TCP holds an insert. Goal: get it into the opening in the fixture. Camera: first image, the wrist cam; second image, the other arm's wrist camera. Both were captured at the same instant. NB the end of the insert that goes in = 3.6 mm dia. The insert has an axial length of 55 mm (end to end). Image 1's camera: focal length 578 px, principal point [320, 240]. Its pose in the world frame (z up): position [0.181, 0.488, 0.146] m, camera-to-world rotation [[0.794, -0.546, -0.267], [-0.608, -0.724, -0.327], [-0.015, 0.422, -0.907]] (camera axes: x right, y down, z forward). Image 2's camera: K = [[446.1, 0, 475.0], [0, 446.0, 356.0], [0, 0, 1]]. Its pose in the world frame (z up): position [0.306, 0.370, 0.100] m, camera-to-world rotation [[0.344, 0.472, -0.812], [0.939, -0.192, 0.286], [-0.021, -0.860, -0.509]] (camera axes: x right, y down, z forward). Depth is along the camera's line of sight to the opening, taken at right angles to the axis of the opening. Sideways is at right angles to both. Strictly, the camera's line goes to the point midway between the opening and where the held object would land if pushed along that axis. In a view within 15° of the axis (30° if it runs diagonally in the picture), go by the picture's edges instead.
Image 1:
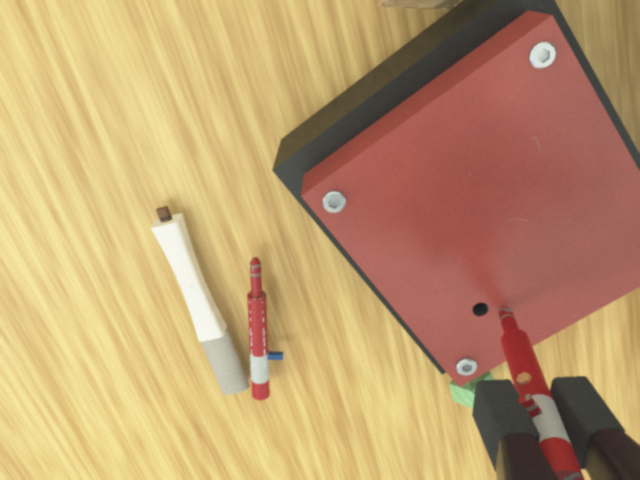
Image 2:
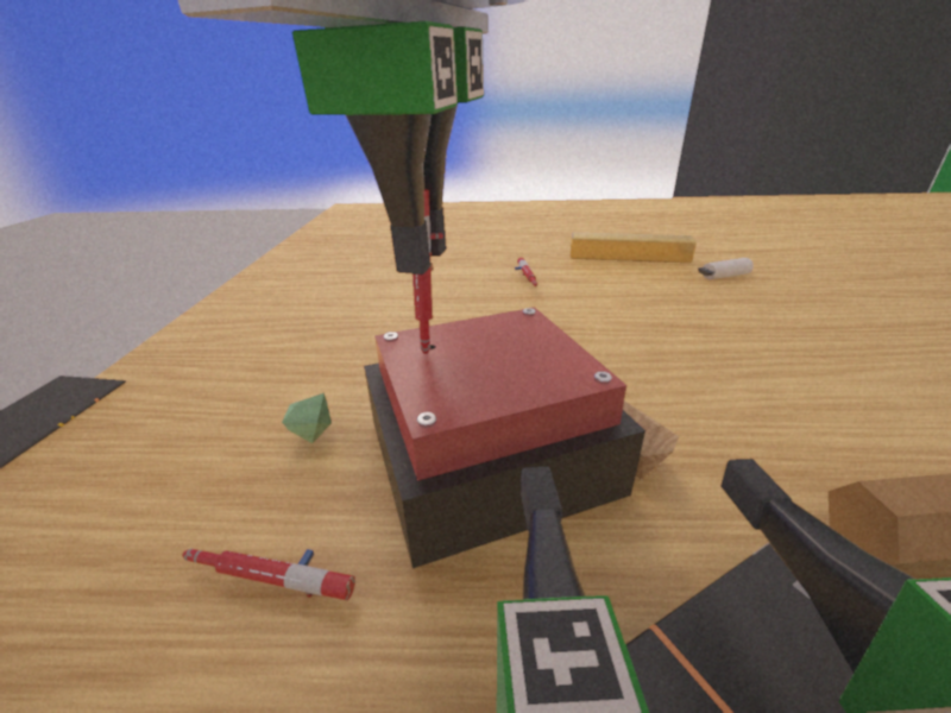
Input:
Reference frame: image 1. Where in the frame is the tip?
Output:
[504, 309]
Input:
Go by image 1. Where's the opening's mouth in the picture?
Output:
[480, 309]
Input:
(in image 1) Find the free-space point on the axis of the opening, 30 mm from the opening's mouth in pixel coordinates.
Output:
[514, 386]
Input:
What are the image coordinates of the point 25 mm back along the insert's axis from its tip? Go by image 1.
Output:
[525, 371]
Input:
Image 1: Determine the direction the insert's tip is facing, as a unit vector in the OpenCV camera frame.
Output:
[0.10, -0.42, 0.90]
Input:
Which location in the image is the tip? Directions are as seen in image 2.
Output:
[425, 353]
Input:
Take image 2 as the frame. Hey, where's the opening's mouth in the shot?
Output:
[430, 347]
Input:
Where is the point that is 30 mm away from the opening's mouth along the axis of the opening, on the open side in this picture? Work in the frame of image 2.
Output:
[424, 269]
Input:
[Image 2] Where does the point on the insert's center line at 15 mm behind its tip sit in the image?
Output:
[423, 313]
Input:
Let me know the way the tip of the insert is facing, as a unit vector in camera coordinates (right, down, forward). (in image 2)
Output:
[0.00, 0.90, 0.44]
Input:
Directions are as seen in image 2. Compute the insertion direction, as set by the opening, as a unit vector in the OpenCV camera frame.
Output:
[0.02, 0.86, 0.51]
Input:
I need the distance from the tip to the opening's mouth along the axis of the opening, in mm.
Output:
1
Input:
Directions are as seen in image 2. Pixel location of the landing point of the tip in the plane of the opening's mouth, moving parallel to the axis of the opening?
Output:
[425, 354]
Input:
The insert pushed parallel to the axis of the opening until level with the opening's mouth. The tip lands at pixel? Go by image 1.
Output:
[503, 308]
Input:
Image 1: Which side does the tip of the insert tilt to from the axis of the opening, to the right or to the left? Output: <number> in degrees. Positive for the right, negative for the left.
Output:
4
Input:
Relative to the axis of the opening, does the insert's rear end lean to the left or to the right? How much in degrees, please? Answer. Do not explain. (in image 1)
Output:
4° left
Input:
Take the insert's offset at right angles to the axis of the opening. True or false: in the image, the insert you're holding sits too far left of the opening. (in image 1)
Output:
False
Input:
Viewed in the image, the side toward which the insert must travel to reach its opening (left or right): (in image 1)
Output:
Left
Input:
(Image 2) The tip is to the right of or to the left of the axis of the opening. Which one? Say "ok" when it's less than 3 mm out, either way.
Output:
ok
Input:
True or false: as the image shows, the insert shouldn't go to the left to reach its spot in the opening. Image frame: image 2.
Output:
True
